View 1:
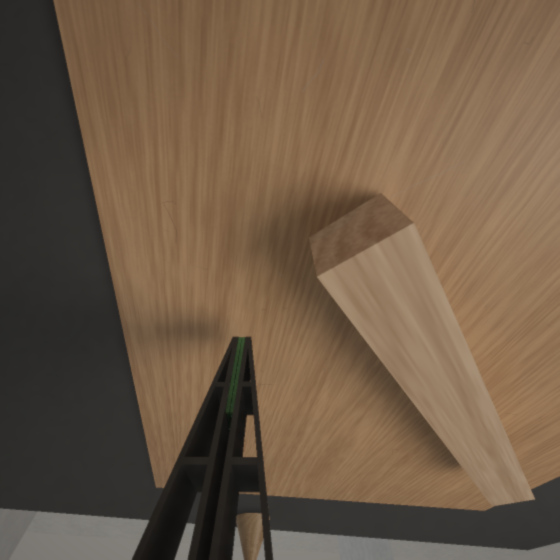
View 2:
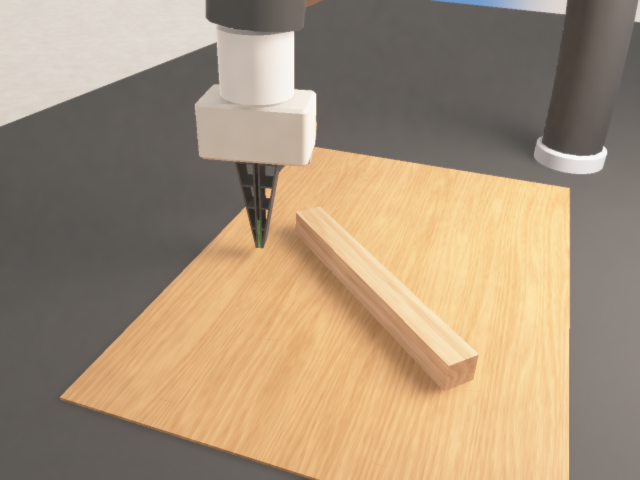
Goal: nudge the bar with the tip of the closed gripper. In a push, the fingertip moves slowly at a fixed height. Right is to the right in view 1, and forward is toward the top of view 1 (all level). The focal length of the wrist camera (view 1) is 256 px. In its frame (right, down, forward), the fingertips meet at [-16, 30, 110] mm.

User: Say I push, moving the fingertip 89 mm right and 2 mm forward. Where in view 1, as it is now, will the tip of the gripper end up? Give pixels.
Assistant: [453, 346]

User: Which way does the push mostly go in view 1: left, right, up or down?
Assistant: right

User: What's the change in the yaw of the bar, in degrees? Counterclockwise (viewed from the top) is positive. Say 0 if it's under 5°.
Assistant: -15

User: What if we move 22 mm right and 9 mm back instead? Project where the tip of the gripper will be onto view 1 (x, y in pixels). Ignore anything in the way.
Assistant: [294, 364]
